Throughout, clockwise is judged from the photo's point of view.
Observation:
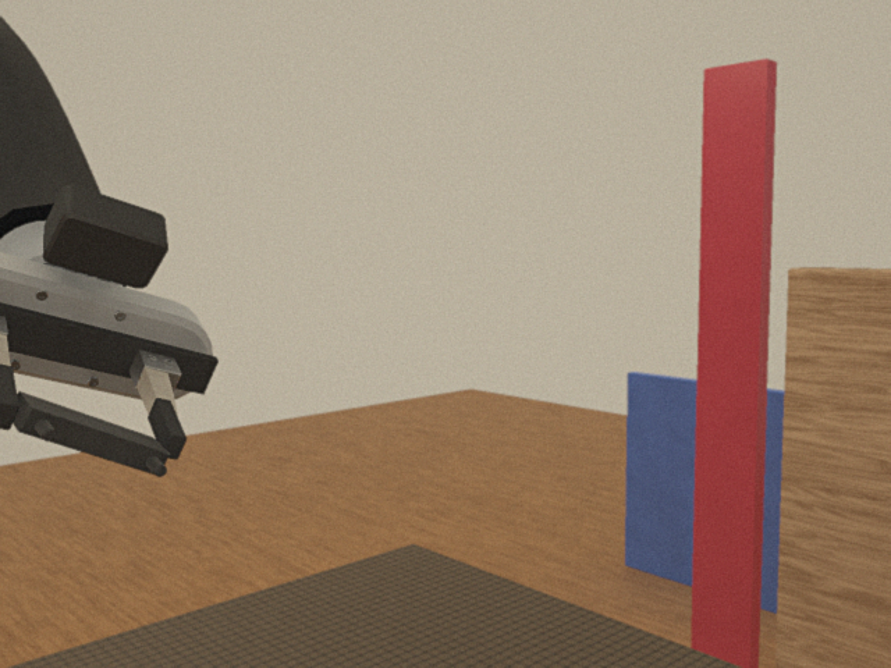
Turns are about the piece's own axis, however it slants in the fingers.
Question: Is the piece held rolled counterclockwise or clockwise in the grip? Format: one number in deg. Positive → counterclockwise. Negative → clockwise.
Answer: -9
